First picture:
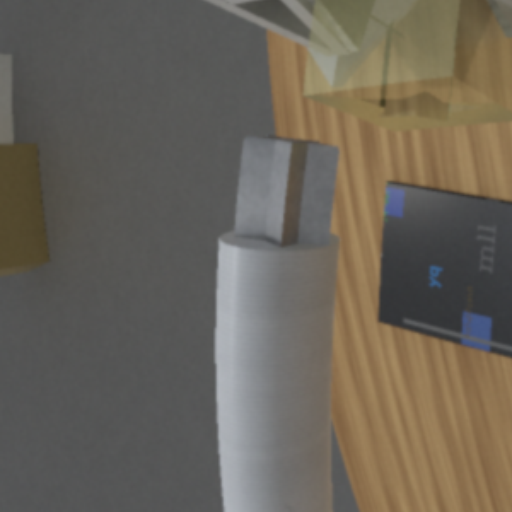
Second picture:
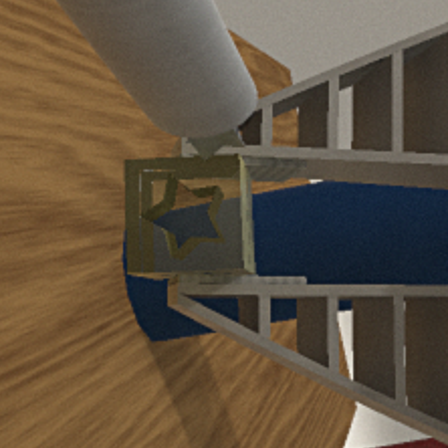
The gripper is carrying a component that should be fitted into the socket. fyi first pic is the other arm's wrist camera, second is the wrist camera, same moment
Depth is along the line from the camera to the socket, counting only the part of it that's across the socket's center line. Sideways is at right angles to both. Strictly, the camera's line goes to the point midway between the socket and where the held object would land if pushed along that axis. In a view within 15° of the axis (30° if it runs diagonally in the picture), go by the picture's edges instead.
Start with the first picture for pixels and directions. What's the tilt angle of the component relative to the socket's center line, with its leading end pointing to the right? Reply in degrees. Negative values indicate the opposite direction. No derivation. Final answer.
5
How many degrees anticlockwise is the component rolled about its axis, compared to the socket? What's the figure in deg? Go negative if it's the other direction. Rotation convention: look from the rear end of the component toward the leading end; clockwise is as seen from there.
-4
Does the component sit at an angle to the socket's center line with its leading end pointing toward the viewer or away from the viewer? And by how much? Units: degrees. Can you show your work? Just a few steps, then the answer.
If it were straight, the component would be seen about 79° from end-on
It's seen about 93° from end-on
Its rear end leans 93 - 79 = 14° away from the viewer, so its leading end points toward the viewer
So: Toward, 14°
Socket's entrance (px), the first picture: (418, 107)
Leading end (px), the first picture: (292, 140)
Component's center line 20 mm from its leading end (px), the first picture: (276, 328)
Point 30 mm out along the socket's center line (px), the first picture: (416, 398)
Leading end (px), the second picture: (219, 129)
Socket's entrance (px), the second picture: (182, 213)
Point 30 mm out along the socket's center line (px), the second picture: (143, 185)
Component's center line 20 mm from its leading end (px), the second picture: (179, 68)
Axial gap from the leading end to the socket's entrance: 3.7 mm
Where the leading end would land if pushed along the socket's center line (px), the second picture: (221, 134)
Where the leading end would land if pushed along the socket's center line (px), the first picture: (295, 105)
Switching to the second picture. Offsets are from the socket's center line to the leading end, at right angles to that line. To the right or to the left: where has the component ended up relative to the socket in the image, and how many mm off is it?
To the right, 5.6 mm
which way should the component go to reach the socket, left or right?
left
